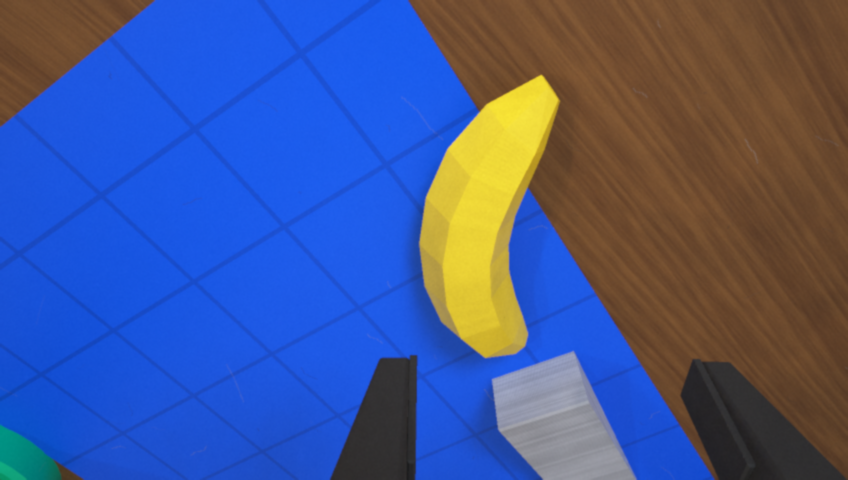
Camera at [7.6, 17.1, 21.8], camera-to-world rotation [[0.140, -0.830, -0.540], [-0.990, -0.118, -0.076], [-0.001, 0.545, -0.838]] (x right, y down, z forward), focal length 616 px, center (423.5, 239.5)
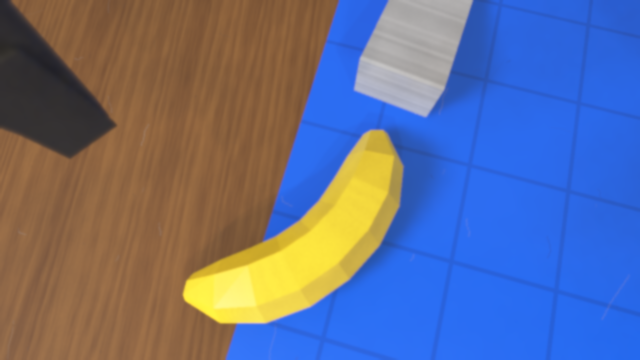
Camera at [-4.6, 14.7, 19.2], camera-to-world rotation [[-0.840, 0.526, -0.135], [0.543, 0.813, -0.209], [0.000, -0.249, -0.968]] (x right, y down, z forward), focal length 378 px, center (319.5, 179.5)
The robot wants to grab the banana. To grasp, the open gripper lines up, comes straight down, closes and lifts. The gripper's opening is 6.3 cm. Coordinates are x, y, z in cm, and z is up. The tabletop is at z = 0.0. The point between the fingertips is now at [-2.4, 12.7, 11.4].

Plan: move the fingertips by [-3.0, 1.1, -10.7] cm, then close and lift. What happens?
It's held firmly, and lifts cleanly.

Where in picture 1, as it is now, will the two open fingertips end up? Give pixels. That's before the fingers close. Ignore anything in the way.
[382, 231] and [538, 234]

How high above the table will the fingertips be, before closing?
0.7 cm
